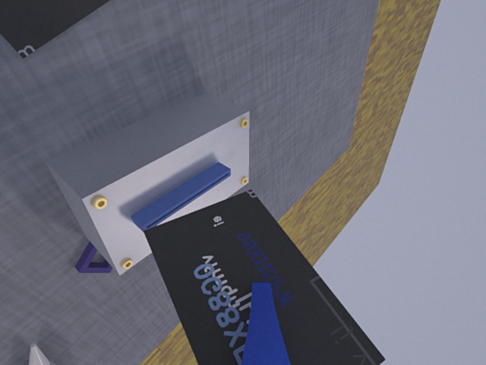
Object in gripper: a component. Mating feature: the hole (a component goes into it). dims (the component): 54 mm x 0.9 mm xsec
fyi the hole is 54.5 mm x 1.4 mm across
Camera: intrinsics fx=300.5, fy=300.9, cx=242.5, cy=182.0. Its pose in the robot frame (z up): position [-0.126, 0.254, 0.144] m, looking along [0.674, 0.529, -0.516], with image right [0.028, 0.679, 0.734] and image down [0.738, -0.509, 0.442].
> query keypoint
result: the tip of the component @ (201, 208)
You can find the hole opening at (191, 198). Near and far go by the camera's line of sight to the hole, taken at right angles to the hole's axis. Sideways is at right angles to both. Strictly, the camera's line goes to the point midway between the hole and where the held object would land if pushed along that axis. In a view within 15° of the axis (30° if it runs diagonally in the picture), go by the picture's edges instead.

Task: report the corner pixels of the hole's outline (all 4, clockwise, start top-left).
(148, 225), (227, 173), (227, 175), (148, 227)

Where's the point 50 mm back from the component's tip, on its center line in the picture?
(258, 303)

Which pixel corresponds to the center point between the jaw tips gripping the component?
(260, 291)

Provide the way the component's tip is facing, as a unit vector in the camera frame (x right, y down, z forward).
[-0.50, -0.64, 0.59]

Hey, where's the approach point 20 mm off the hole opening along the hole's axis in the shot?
(218, 217)

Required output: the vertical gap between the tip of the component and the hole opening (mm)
16.0 mm

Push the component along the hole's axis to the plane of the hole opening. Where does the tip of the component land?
(179, 192)

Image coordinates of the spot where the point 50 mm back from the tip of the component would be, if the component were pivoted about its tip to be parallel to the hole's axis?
(289, 273)

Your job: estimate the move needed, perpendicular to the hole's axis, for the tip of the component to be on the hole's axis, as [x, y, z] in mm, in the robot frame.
[8.3, 6.1, 0.0]

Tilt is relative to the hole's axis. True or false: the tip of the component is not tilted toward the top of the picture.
False

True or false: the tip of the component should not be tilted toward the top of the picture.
True

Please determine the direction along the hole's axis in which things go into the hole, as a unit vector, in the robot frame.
[0.00, 0.00, -1.00]

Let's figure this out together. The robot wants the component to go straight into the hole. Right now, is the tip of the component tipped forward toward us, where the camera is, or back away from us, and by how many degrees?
Back away from us, 4 degrees.

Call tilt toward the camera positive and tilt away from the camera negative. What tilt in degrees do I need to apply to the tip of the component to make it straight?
+4°

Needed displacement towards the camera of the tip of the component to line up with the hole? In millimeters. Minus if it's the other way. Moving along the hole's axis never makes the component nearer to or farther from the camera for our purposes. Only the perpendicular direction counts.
-10.2

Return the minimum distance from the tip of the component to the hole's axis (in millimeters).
10.3 mm
